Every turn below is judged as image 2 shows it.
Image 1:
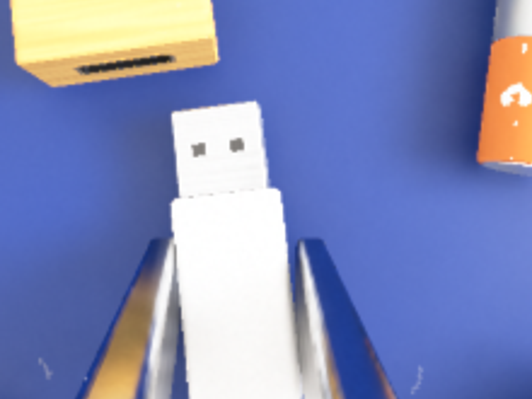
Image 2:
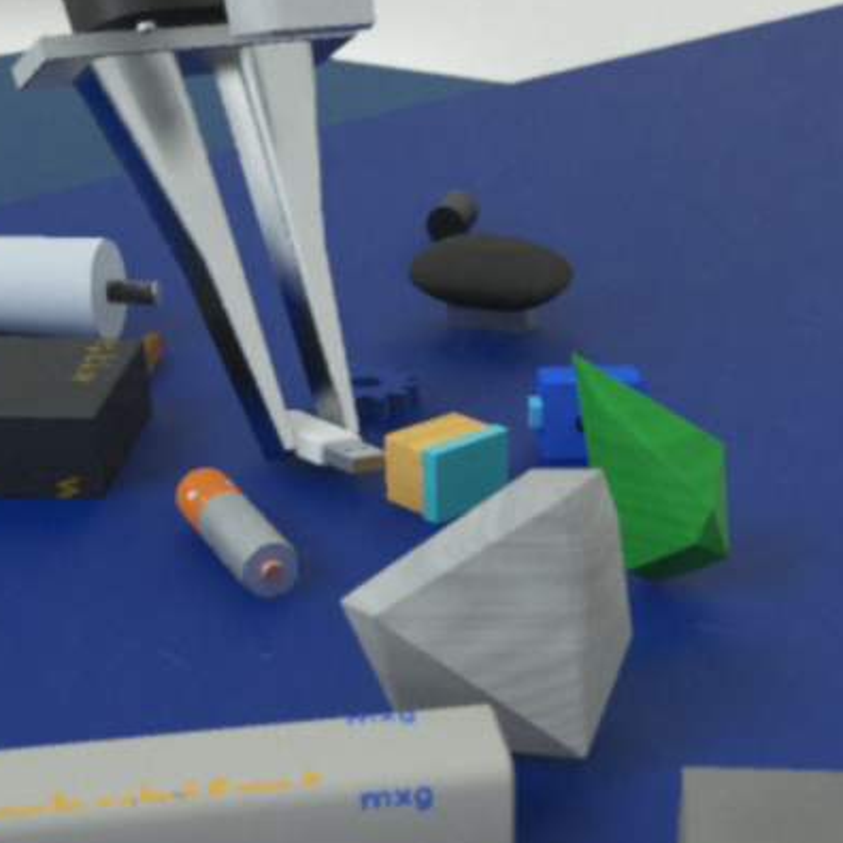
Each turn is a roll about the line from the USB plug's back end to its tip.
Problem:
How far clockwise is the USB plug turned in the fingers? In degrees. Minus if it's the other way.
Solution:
9
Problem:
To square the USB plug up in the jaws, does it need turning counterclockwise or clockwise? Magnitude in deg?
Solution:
9° counterclockwise
